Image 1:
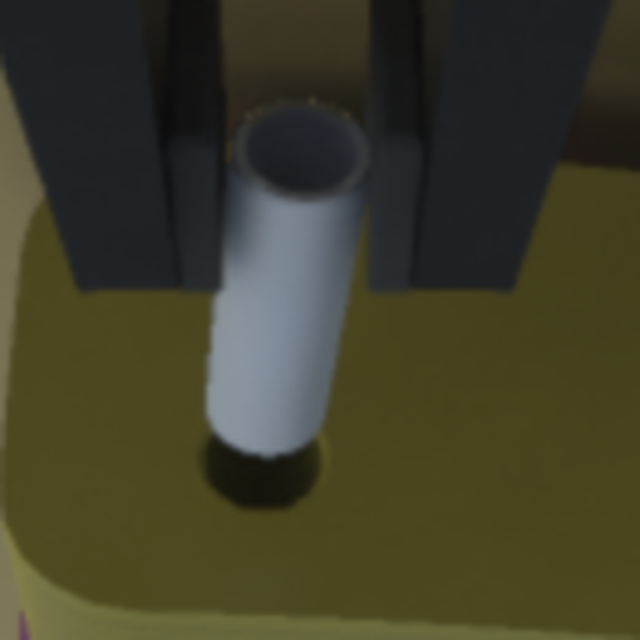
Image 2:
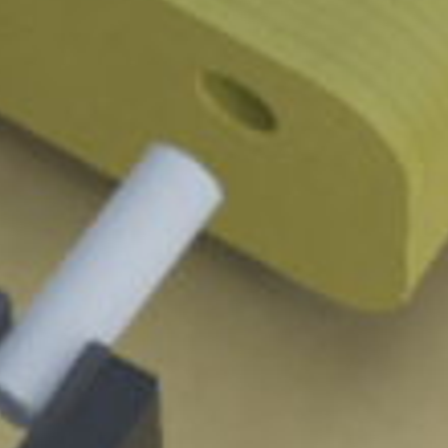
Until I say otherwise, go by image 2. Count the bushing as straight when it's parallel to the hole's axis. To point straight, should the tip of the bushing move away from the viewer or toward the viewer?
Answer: away
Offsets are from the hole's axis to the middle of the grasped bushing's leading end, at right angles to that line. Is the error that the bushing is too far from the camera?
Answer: No
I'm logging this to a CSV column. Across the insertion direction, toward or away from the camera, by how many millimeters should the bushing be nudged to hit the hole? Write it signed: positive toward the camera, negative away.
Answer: -1
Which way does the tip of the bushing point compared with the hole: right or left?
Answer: Right
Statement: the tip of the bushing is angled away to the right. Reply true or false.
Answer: true
